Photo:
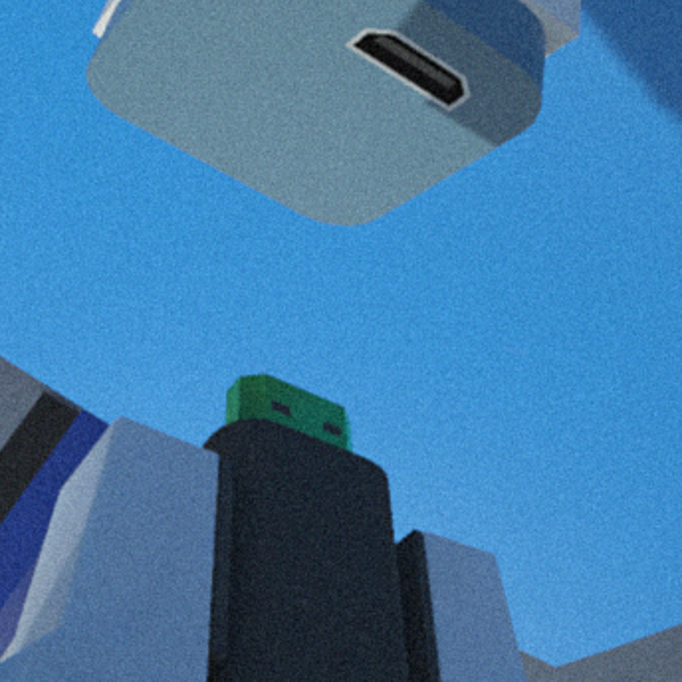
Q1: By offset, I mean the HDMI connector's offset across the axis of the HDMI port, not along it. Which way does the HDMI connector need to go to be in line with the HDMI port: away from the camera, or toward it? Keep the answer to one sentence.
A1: It needs to go toward the camera.

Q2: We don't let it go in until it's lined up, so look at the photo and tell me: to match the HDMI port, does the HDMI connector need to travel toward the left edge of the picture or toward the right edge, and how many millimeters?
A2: Toward the right edge, 5 mm

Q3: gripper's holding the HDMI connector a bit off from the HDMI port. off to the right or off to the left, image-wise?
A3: to the left

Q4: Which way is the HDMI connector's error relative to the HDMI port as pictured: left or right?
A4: Left

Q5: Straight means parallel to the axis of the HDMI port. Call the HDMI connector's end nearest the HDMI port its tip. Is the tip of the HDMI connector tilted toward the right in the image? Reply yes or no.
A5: no

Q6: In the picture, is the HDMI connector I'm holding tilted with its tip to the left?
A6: Yes

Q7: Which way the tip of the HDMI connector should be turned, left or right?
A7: It should be turned to the right.

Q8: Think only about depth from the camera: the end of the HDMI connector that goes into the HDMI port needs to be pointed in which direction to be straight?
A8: Toward the camera

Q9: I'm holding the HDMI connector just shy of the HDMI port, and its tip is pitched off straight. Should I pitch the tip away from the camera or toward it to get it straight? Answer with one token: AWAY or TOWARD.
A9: TOWARD
